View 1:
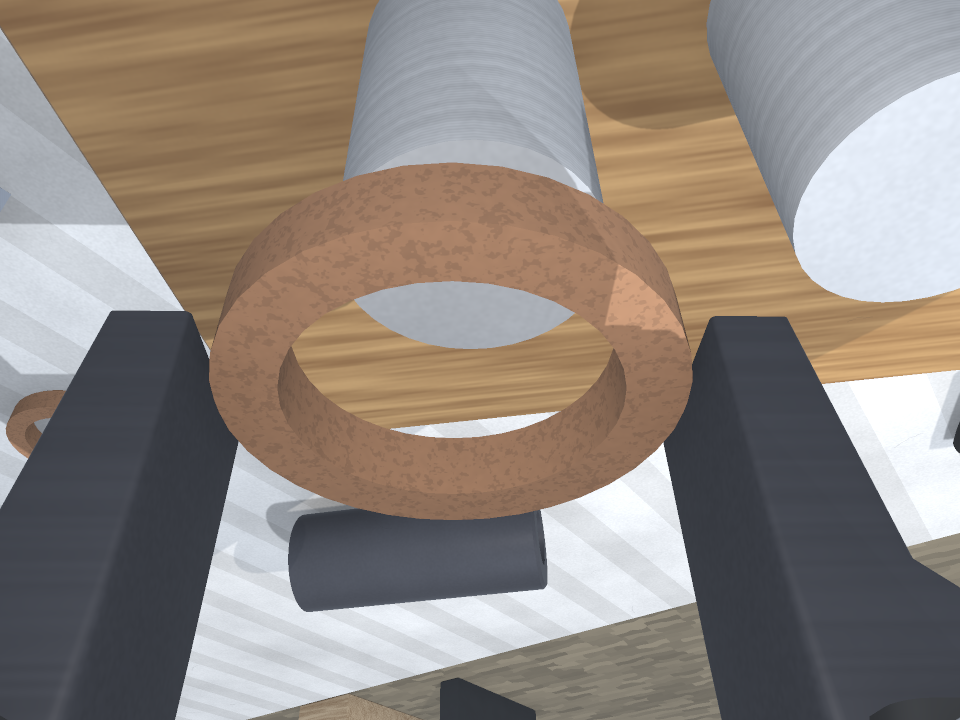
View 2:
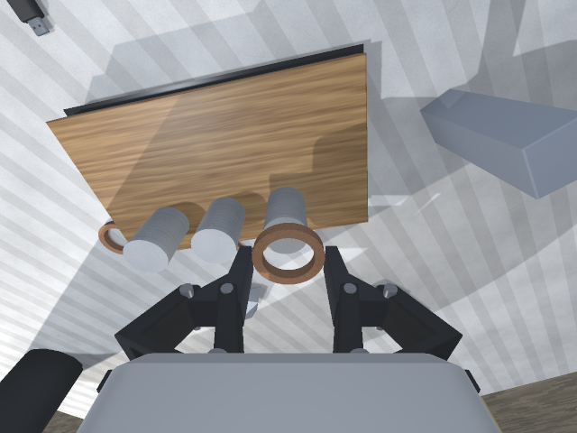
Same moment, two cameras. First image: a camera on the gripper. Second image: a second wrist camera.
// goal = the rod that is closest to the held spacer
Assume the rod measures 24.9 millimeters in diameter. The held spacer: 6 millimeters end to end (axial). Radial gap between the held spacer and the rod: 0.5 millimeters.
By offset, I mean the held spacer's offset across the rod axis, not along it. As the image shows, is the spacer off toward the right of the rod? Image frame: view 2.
Yes
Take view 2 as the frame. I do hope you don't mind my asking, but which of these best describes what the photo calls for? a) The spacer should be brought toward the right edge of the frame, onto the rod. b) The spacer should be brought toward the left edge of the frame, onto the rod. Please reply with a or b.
b
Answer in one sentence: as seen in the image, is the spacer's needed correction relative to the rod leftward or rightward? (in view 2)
Its needed correction is leftward.
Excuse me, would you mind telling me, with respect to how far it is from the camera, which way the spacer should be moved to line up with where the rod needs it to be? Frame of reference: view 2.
Nearer the camera
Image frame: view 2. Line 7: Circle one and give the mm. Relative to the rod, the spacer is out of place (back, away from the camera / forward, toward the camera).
Back, away from the camera, 0.7 mm
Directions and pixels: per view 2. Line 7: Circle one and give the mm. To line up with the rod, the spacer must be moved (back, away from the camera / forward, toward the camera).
Forward, toward the camera, 0.7 mm
